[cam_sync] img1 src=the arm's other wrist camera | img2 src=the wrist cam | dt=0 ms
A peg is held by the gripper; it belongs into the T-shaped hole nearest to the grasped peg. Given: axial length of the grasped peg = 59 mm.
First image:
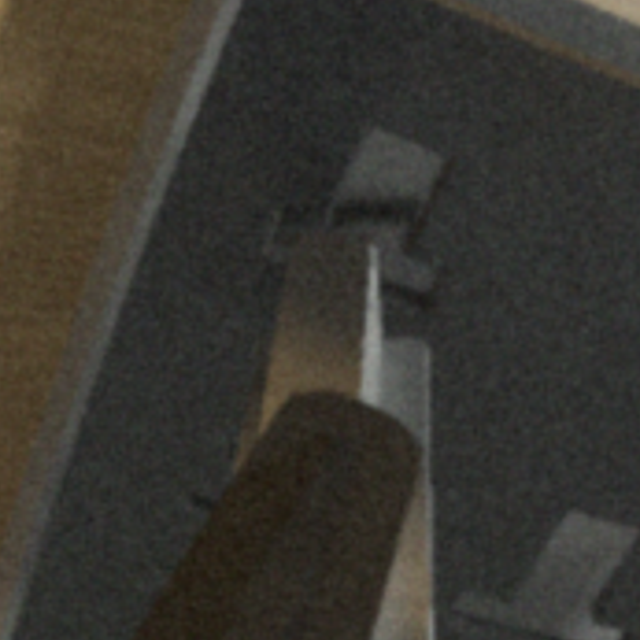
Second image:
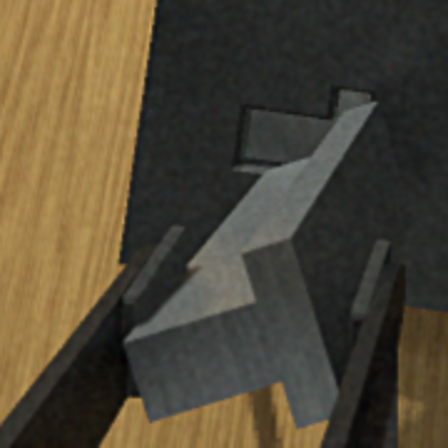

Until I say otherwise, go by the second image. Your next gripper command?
Twist the peg 25° clockwise, as seen from its rear end. Move the peg 9 mm left and 3 mm toward the top of the picture. Then guide it straight in.
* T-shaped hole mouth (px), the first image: (377, 215)
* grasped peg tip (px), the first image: (339, 306)
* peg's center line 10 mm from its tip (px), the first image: (334, 351)
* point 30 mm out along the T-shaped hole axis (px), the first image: (369, 340)
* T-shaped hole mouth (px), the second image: (301, 146)
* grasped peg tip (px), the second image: (335, 178)
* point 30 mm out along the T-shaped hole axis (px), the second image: (248, 206)
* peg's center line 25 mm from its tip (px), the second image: (299, 236)
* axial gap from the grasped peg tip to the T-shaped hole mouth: 10 mm
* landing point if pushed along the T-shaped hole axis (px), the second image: (348, 159)
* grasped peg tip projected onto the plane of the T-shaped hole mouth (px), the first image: (343, 266)
